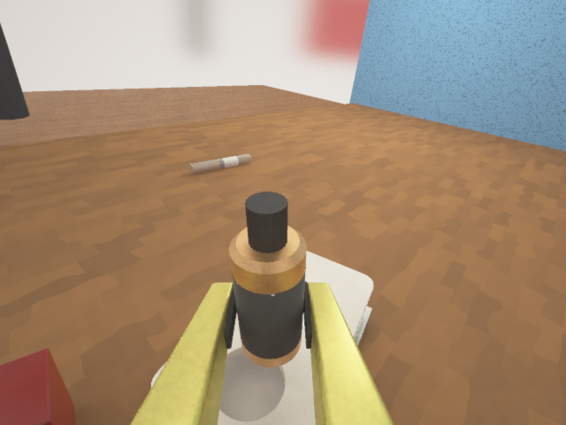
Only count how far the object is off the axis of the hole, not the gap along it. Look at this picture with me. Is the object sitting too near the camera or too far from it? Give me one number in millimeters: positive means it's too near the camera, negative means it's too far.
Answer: -5 mm

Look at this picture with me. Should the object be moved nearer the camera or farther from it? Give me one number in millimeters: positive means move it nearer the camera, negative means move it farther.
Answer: +5 mm

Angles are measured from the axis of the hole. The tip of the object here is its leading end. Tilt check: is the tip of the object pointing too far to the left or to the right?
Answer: right

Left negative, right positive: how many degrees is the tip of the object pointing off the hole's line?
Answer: 3°

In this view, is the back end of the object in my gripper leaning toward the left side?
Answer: Yes

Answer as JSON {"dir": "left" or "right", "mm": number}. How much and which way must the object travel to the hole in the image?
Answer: {"dir": "left", "mm": 8}

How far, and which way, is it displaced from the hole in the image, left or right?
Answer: 8 mm right

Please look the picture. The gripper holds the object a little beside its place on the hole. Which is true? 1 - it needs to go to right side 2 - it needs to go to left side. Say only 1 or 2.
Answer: 2
